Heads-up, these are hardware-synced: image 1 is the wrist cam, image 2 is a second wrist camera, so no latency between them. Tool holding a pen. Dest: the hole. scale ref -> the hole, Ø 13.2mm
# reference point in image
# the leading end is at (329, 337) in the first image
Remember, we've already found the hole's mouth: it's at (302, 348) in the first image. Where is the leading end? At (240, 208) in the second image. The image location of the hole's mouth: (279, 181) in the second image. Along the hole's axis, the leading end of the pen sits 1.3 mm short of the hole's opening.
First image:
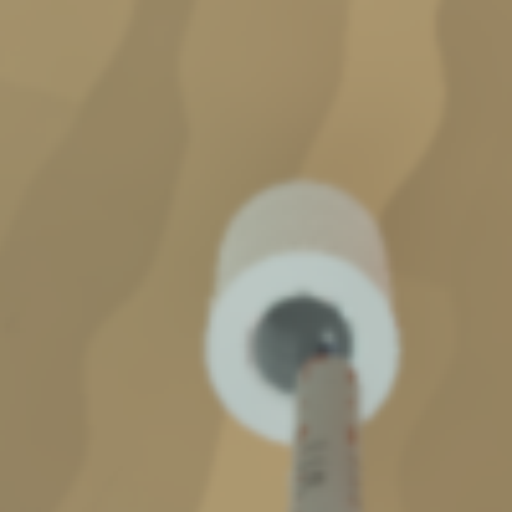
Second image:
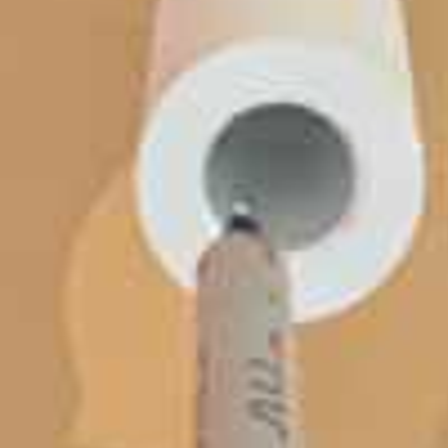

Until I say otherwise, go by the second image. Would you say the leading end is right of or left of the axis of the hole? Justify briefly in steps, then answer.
Leading end at (240, 208), hole at (279, 181)
Gap along the axis ≈ 1.3 mm
Pushed straight in, it lands at (240, 202)
Its miss has a component of 39.7 px left
Scale that way ≈ 11.68 px/mm
Offset = 39.7 / 11.68 = 3.4 mm
=> Left
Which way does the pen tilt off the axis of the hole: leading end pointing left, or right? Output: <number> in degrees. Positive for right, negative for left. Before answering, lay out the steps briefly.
Leading end at (240, 208)
30 mm back along its center line: (244, 348)
If it were straight, that would be at (236, 363)
The difference has a component of 8.1 px right
At about 13.35 px/mm, that's 8.1 / 13.35 = 0.6 mm
Its back end leans asin(0.6 / 30) = 1° that way, so its leading end points left
=> -1
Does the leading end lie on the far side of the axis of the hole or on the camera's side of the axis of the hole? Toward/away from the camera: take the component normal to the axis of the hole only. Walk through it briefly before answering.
The second image: leading end at (240, 208), hole at (279, 181)
The first image: leading end at (329, 337), hole at (302, 348)
Let g be the gap along the axis, d the offset away from the second image's camera, and s the offset to the right in the second image
s ≈ -3.4 mm
In the second image it looks 2.1 mm out along the axis: 0.36 g + 0.93 d + 0.02 s = 2.1
In the first image it looks -1.4 mm out along the axis: 0.31 g - 0.95 d = -1.4
Solving: g = 1.2 mm, d = 1.9 mm
=> Far side
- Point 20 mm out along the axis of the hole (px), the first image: (302, 404)
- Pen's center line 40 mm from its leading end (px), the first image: (326, 471)
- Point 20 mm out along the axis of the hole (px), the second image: (281, 277)
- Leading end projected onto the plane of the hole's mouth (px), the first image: (328, 333)
